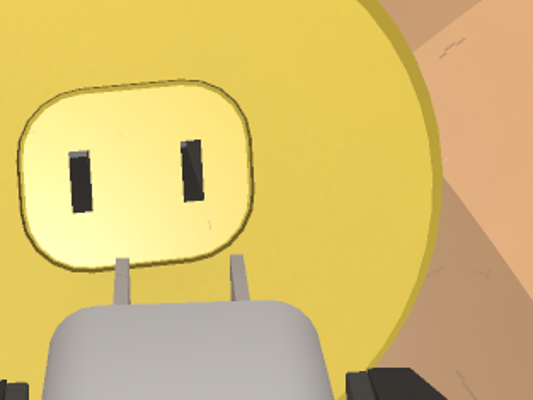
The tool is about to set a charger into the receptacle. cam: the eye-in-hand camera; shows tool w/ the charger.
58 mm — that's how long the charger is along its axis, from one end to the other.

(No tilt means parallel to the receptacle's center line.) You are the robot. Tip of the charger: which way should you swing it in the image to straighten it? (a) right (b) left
b
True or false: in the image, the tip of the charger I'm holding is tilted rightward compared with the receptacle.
True
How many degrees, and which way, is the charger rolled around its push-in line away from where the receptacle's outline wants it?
2° clockwise.
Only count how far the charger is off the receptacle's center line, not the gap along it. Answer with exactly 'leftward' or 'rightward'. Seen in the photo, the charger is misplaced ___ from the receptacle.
rightward
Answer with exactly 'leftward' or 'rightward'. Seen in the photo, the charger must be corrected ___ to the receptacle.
leftward
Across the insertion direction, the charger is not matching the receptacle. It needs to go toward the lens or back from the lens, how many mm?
Toward the lens, 11.9 mm.
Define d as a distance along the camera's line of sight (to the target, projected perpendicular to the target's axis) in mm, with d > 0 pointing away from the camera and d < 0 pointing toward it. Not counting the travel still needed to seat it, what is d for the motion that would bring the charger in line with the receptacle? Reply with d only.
-11.9
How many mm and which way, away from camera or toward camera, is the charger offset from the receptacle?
11.9 mm away from the camera.
